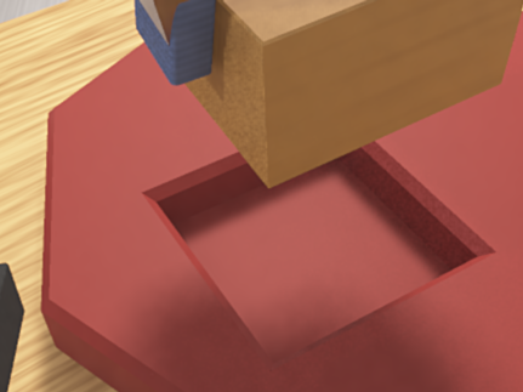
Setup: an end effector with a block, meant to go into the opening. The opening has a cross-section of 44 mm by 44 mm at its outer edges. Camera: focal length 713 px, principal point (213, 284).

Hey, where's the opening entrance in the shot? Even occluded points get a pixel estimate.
(310, 220)
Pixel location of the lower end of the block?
(315, 63)
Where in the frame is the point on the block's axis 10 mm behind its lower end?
(316, 4)
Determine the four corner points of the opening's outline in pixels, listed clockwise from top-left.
(154, 194), (337, 117), (480, 249), (273, 356)
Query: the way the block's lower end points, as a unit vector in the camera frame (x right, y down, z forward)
[0.09, 0.58, 0.81]
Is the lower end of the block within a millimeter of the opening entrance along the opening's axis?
No
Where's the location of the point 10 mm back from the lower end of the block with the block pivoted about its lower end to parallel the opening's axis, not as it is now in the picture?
(319, 3)
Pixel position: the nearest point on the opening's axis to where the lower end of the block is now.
(322, 70)
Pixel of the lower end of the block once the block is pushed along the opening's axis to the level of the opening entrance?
(304, 214)
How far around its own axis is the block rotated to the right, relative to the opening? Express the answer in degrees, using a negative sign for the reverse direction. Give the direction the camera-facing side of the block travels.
-2
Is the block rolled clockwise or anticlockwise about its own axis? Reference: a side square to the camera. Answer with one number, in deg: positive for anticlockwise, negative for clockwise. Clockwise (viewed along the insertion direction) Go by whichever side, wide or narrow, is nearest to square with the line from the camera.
33
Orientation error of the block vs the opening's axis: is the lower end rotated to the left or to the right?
Right
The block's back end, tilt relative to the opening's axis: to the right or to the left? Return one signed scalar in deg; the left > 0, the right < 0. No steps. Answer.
2
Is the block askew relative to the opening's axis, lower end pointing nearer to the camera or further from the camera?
Further
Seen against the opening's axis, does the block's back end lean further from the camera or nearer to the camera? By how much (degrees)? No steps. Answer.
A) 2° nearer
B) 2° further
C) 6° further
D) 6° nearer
A
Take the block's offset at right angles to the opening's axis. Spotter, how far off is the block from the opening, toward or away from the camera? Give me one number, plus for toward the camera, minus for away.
-1.7 mm
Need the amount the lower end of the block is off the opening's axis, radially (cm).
0.21
